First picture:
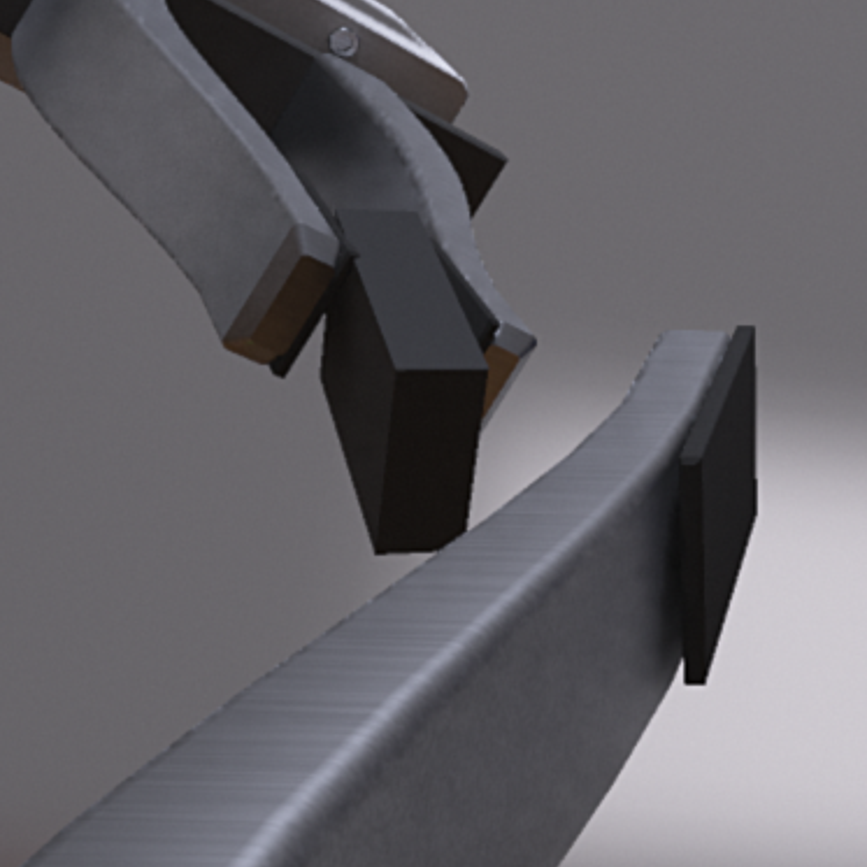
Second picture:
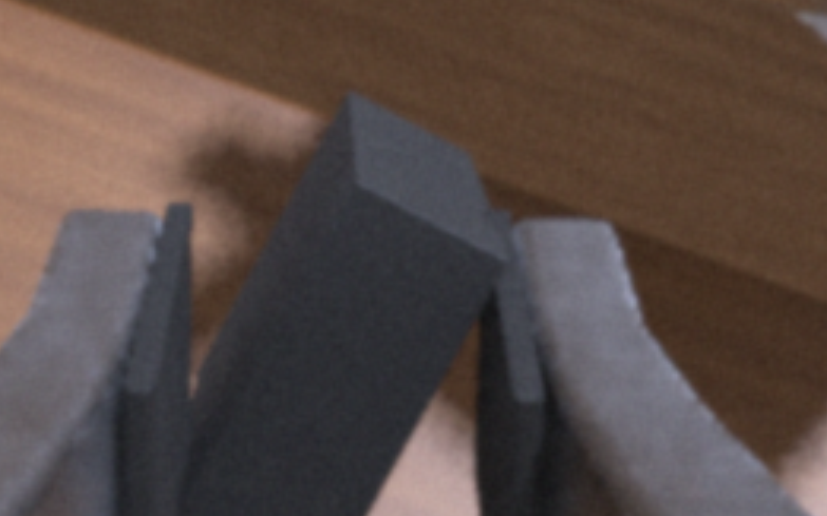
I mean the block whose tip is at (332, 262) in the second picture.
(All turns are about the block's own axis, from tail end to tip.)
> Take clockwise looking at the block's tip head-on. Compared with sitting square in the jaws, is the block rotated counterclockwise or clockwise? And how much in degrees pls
counterclockwise, 27°

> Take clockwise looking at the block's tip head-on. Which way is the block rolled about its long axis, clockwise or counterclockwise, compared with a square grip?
counterclockwise

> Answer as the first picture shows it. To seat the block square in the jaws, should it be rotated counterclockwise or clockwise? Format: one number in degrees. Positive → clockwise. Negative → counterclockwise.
27

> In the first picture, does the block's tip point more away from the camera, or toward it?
toward

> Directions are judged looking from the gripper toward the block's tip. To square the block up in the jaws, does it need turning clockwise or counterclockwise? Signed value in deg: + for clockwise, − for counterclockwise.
-27
